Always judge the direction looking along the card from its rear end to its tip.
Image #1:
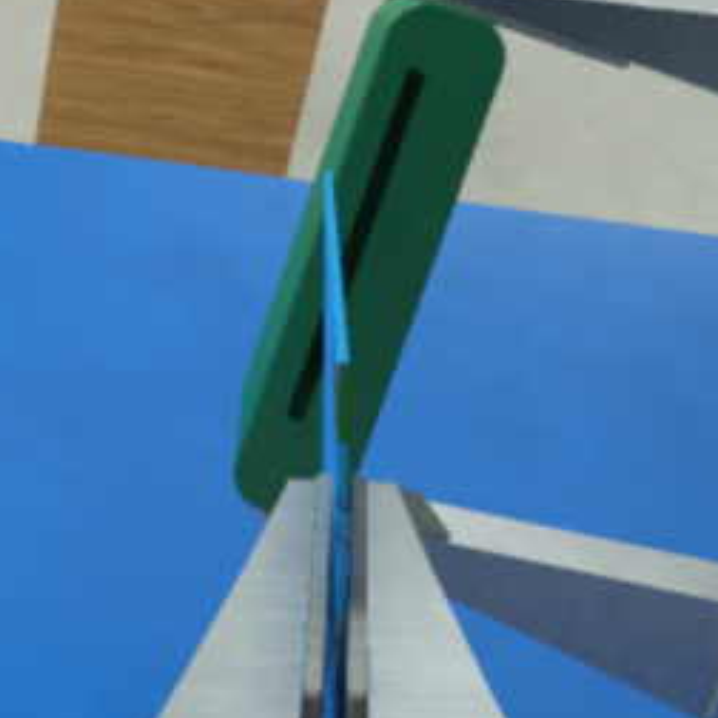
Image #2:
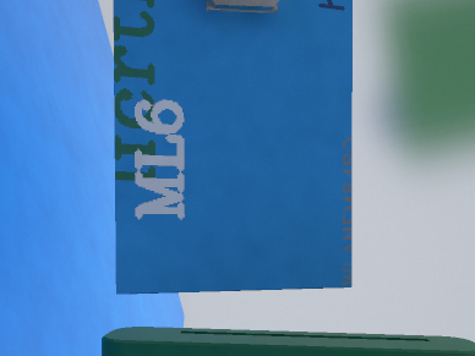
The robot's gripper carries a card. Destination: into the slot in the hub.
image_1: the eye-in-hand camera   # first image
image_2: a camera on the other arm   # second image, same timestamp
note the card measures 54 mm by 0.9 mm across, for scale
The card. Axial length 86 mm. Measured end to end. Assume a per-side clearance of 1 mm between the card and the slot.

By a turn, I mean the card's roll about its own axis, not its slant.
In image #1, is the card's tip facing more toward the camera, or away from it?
Away

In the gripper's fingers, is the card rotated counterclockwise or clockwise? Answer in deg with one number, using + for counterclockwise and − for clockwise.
2
